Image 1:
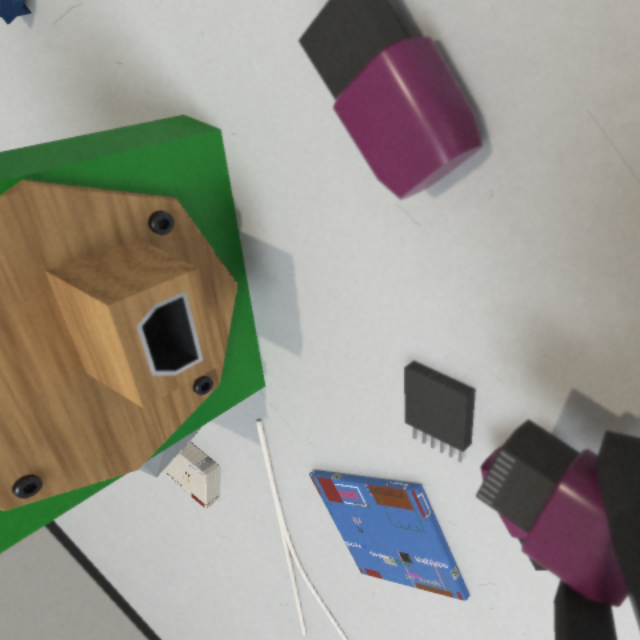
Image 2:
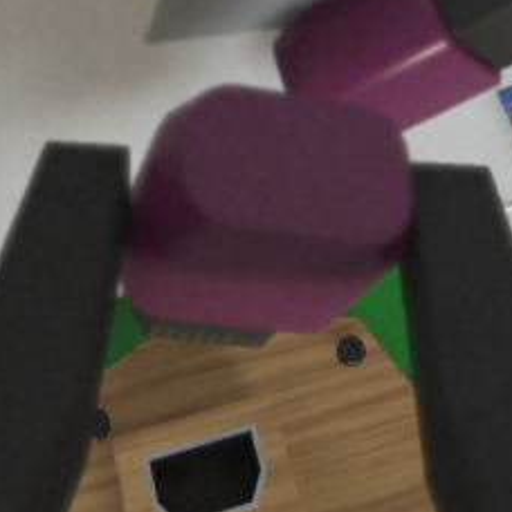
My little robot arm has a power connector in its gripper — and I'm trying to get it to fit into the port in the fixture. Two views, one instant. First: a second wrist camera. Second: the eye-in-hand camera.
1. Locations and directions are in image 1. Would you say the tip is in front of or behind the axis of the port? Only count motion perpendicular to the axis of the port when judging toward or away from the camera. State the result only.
behind

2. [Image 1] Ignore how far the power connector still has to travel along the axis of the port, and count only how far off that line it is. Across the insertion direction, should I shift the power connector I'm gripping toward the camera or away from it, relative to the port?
I should shift it toward the camera.
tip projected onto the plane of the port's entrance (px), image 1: (202, 307)
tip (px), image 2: (204, 292)

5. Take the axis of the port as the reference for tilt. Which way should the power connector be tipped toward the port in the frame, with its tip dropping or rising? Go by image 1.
dropping
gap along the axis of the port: 91.5 mm
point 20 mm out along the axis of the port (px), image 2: (216, 463)
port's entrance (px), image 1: (170, 338)

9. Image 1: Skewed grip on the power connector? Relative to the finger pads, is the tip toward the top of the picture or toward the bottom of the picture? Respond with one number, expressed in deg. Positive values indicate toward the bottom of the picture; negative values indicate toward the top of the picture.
-13.1

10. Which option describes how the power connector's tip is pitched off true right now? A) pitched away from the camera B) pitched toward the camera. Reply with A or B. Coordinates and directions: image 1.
B

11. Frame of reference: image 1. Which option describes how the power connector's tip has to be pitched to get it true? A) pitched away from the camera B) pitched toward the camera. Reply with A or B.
A

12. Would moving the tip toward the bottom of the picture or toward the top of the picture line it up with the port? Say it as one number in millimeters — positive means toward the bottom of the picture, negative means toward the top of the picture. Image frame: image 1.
+10.9

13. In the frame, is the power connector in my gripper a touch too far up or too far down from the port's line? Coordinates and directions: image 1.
up

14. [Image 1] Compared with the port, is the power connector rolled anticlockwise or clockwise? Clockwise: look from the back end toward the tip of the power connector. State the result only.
clockwise
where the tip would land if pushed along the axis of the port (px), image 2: (171, 427)
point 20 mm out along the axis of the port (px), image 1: (226, 370)
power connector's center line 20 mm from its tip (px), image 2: (250, 230)
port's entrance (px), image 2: (208, 479)
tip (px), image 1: (499, 462)
